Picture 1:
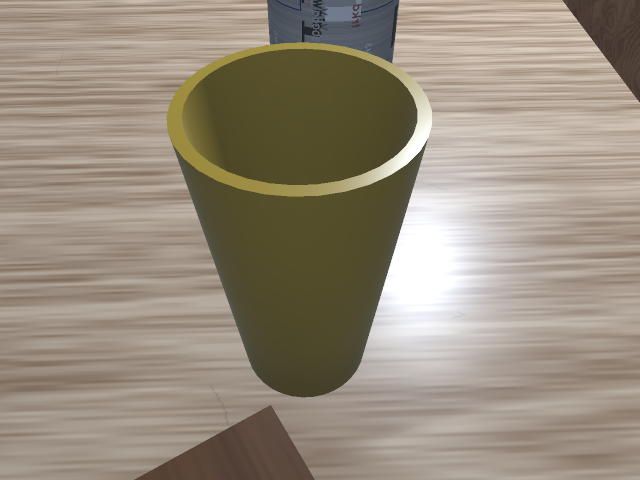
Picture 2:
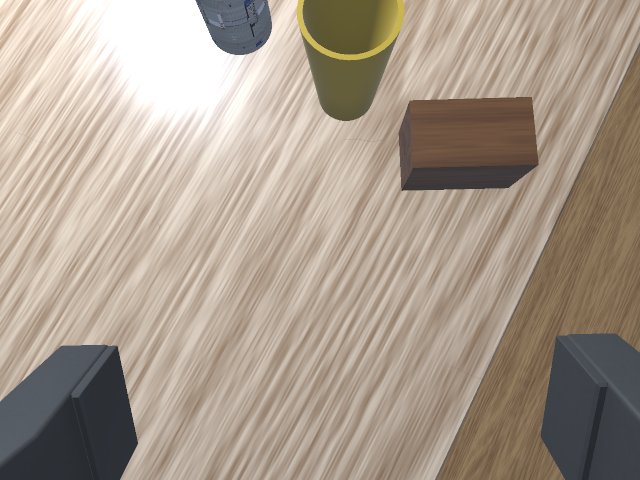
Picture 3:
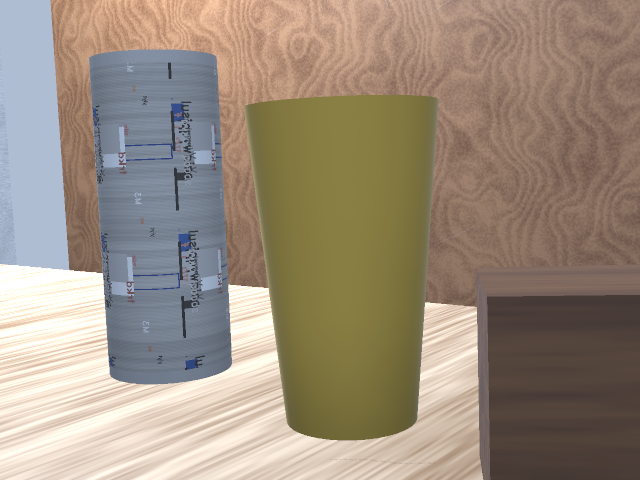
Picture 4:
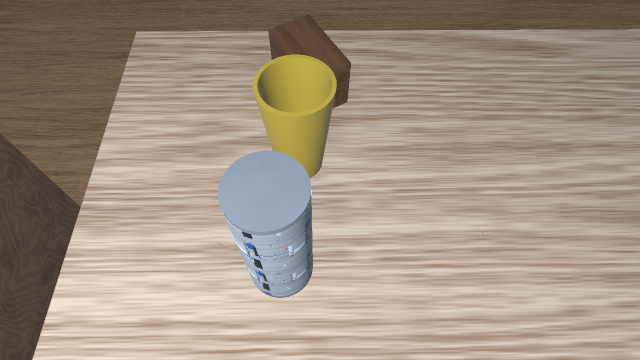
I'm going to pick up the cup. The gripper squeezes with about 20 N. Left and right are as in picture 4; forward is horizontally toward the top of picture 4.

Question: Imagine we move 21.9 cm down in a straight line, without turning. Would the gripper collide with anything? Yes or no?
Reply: No
